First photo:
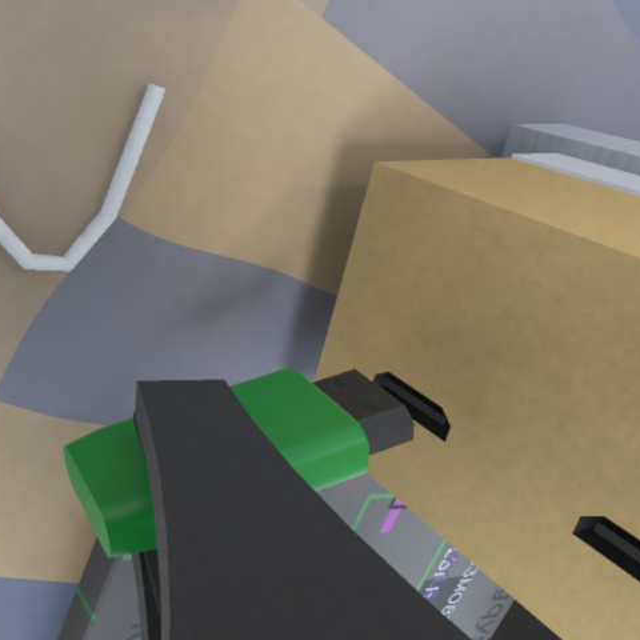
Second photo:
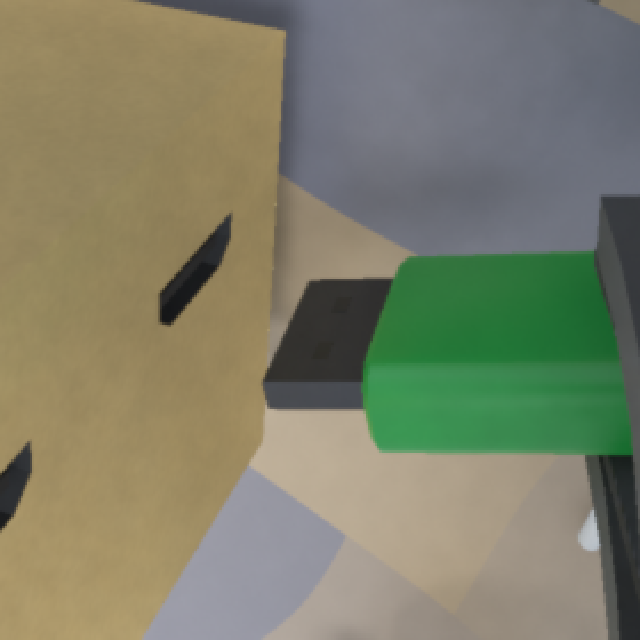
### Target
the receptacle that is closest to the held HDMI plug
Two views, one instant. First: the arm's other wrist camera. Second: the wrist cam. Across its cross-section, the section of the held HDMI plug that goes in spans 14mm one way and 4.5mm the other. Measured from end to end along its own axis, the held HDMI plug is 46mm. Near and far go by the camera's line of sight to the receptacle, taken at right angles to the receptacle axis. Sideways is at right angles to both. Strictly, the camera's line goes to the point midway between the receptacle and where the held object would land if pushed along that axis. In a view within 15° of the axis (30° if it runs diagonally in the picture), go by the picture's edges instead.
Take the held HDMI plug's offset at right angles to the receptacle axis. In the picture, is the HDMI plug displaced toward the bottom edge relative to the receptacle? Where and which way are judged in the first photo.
No
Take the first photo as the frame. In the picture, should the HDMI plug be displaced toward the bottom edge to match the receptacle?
Yes
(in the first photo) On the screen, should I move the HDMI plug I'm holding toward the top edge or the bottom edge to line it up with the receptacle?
bottom
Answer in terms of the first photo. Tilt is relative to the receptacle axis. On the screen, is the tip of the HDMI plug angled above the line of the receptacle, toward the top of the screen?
Yes
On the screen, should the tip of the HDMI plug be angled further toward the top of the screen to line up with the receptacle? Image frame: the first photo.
No
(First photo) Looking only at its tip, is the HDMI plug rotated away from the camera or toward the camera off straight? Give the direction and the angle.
Toward the camera, 13.3°
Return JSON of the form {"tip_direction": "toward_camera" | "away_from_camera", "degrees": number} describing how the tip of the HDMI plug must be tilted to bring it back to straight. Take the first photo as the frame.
{"tip_direction": "away_from_camera", "degrees": 13.3}
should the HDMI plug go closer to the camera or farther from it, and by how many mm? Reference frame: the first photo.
farther from the camera, 4.1 mm
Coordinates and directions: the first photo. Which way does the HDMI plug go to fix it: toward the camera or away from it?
Away from the camera, 4.1 mm.
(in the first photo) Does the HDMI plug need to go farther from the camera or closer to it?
Farther from the camera, by 4.1 mm.
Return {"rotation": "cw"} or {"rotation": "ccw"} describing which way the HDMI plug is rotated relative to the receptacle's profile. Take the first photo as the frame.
{"rotation": "ccw"}
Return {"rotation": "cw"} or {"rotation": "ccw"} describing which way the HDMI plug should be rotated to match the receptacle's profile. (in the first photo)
{"rotation": "cw"}
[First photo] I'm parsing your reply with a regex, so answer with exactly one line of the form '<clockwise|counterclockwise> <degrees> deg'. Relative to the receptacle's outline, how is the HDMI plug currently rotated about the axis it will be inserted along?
counterclockwise 2.8 deg
